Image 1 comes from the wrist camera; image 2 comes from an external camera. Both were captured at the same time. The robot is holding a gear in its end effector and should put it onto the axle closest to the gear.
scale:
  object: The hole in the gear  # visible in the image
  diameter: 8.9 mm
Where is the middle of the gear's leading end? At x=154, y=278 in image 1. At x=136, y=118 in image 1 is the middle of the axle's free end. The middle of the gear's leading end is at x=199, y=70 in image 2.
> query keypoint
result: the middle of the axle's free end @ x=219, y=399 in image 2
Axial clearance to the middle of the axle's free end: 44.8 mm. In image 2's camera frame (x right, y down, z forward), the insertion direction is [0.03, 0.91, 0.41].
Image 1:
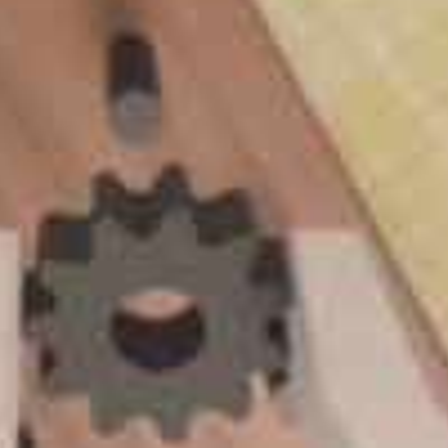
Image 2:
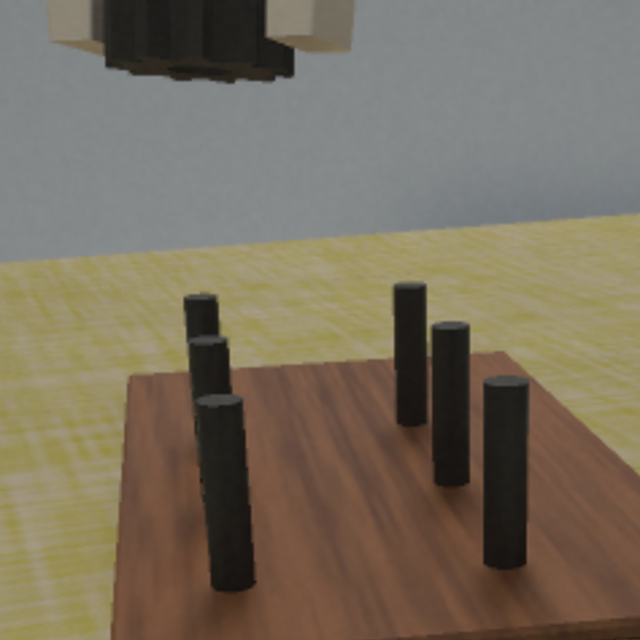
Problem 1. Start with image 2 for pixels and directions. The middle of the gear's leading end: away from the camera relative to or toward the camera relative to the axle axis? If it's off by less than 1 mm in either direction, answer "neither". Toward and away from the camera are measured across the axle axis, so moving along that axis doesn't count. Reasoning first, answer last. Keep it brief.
Image 2: leading end at x=199, y=70, axle at x=219, y=399
Image 1: leading end at x=154, y=278, axle at x=136, y=118
Let g be the gap along the axis, d the offset away from image 2's camera, and s the offset to the right in image 2
s ≈ 0.9 mm
In image 2 it looks 44.0 mm out along the axis: 0.97 g + 0.24 d = 44.0
In image 1 it looks 15.5 mm out along the axis: 0.3 g + 0.89 d + 0.34 s = 15.5
Solving: g = 44.9 mm, d = 1.9 mm
Answer: Away

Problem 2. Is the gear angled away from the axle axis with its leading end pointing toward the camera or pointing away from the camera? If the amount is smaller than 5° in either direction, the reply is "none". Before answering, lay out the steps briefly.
If it were straight, the gear would be seen about 88° from end-on
It's seen about 97° from end-on
Its tail end leans 97 - 88 = 9° away from the camera, so its leading end points toward the camera
Answer: Toward

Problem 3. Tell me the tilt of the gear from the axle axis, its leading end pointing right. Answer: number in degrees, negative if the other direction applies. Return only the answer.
-5
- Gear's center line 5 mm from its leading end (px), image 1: x=156, y=307
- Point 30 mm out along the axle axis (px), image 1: x=146, y=203
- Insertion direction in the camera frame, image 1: [-0.01, -0.23, 0.97]
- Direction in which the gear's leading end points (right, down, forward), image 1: [0.00, -0.39, 0.92]
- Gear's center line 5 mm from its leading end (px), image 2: x=199, y=30
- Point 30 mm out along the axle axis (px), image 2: x=202, y=187
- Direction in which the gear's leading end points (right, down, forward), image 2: [-0.04, 0.96, 0.27]
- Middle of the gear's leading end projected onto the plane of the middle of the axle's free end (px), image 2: x=224, y=396
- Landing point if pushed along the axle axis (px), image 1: x=138, y=136

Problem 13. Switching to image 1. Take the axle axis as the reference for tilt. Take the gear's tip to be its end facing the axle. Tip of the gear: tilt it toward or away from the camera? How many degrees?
Away, 9°

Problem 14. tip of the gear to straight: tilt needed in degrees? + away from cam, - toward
+9°

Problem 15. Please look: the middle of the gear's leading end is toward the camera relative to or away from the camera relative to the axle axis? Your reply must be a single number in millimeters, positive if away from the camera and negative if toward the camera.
2.3
